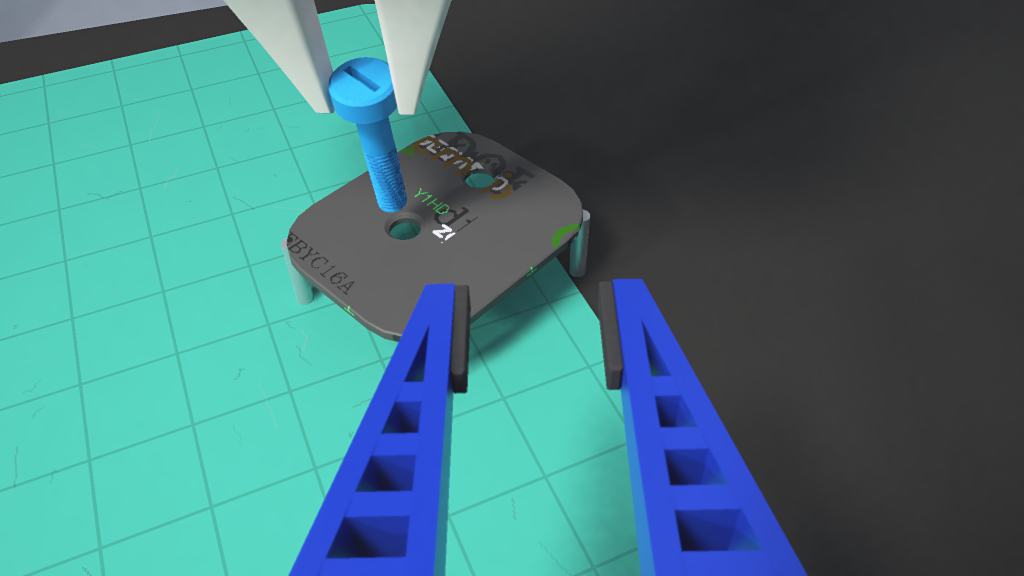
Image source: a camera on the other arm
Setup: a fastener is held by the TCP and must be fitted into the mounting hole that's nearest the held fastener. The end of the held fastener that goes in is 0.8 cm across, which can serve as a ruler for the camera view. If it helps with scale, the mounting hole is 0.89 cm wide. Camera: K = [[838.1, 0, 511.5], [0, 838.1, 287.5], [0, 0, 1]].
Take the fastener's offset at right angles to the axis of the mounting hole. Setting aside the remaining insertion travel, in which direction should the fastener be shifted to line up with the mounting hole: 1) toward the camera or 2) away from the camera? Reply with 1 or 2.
2

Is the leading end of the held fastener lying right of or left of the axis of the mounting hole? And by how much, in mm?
2 mm left

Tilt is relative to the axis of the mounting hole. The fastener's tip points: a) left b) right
b

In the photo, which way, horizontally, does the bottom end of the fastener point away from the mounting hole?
Right

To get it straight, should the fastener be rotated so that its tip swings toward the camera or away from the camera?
Toward the camera

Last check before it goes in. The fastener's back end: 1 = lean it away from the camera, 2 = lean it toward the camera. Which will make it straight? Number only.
1
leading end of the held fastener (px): x=392, y=201
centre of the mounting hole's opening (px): x=404, y=225
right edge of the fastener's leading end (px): x=407, y=198
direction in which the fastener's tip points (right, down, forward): [0.04, 0.53, 0.85]
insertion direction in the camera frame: [0.01, 0.67, 0.74]
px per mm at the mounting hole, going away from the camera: 2.5
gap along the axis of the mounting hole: 12 mm
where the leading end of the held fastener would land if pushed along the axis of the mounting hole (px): x=397, y=234
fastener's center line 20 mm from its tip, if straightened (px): x=383, y=140
